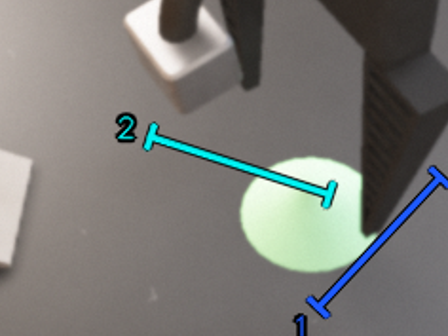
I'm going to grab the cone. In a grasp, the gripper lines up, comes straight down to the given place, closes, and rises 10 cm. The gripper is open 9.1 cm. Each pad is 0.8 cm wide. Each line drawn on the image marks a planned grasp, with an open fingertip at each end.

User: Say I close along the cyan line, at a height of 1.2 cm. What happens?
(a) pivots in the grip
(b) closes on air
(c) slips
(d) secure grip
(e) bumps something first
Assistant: e
